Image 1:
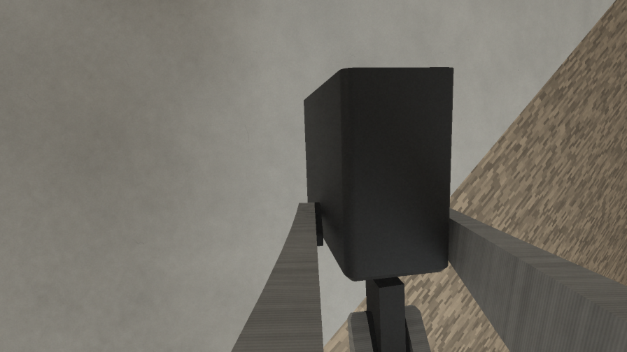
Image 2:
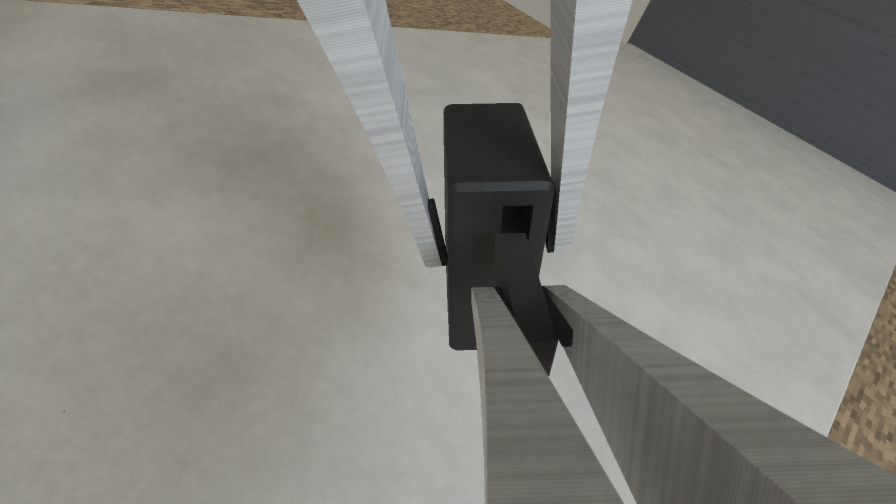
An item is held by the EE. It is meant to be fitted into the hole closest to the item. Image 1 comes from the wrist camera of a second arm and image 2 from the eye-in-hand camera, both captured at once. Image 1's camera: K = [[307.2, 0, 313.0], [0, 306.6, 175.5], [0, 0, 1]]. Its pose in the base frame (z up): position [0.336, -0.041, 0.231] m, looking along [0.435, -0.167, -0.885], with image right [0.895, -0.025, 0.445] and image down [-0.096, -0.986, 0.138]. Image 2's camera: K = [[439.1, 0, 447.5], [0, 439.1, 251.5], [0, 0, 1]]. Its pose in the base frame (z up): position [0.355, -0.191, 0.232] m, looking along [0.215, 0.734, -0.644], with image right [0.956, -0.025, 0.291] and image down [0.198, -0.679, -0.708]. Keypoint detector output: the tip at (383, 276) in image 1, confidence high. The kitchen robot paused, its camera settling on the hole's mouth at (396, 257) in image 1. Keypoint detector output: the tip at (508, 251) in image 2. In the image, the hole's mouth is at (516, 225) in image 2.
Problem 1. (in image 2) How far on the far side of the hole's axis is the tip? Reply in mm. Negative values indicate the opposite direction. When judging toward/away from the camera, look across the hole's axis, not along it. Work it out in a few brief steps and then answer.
Image 2: tip at (508, 251), hole at (516, 225)
Image 1: tip at (383, 276), hole at (396, 257)
Let g be the gap along the axis, d the offset away from image 2's camera, and s the offset to the right in image 2
s ≈ -4.0 mm
In image 2 it looks 7.2 mm out along the axis: 0.63 g + 0.78 d + 0.02 s = 7.2
In image 1 it looks 6.5 mm out along the axis: 0.92 g - 0.38 d - 0.06 s = 6.5
Solving: g = 8.0 mm, d = 2.9 mm
Answer: 2.9

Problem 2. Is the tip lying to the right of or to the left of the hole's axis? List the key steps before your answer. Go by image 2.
Tip at (508, 251), hole at (516, 225)
Gap along the axis ≈ 8.0 mm
Pushed straight in, it lands at (505, 234)
Its miss has a component of 12.9 px to the left
Scale that way ≈ 3.24 px/mm
Offset = 12.9 / 3.24 = 4.0 mm
Answer: Left

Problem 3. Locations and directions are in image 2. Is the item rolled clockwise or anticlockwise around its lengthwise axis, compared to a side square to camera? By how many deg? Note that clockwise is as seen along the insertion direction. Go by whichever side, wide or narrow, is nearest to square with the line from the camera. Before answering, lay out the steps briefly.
Across its tip, its midline runs from (494, 252) to (522, 250)
Square to the camera, that would run from (494, 255) to (522, 248)
So it's rolled about 15° clockwise
Answer: 15 degrees clockwise

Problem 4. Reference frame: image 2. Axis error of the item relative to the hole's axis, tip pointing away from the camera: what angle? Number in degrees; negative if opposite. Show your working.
If it were straight, the item would be seen about 42° from end-on
It's seen about 43° from end-on
Its back end leans 43 - 42 = 1° further from the camera, so its tip points nearer to the camera
Answer: -1

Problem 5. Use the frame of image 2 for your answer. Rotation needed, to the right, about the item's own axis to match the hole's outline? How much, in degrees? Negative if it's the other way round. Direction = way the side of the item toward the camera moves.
0

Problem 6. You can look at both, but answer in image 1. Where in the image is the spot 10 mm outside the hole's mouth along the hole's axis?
(396, 285)

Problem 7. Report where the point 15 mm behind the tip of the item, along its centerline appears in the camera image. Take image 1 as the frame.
(384, 315)

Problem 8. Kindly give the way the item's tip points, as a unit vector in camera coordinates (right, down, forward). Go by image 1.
[-0.06, -0.99, -0.15]

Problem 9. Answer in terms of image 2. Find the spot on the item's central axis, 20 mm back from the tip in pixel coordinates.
(520, 301)

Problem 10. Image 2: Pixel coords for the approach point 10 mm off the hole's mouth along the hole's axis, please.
(521, 246)

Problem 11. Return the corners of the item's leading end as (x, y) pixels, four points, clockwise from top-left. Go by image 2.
(495, 234), (525, 232), (520, 267), (492, 269)

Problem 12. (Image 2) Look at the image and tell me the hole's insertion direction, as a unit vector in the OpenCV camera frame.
[-0.03, -0.66, 0.75]

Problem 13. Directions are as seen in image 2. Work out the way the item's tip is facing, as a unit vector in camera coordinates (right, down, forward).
[-0.06, -0.66, 0.75]

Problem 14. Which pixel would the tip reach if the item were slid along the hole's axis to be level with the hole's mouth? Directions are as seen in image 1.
(383, 254)

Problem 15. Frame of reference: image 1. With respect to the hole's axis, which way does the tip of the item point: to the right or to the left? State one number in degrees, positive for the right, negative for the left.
-1
